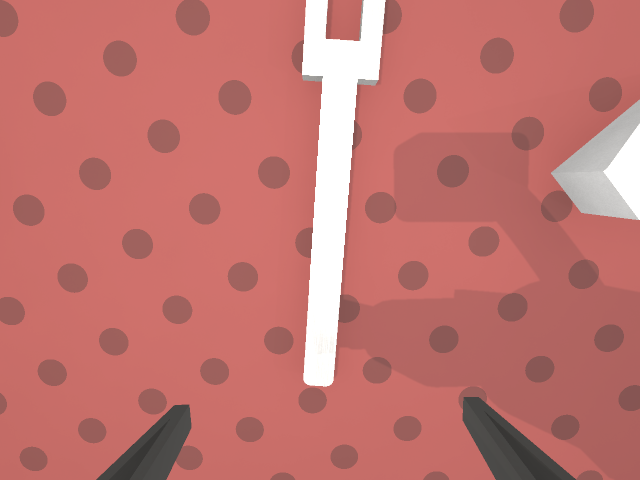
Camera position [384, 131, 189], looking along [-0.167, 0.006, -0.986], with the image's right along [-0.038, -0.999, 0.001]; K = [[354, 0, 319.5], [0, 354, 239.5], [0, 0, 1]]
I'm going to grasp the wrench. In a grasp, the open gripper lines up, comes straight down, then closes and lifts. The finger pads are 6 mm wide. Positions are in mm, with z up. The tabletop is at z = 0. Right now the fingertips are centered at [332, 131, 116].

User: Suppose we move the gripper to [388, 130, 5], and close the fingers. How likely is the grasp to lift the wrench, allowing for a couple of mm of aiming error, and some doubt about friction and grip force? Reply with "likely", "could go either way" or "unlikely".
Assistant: likely

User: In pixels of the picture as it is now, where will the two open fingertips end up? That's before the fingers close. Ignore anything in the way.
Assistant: [260, 173] and [382, 170]

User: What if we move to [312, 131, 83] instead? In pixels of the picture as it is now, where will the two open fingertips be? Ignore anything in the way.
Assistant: [233, 405] and [420, 400]

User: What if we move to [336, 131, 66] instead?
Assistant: [238, 317] and [408, 312]

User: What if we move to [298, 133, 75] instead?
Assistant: [236, 426] and [409, 421]

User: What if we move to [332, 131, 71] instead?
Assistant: [236, 332] and [412, 327]
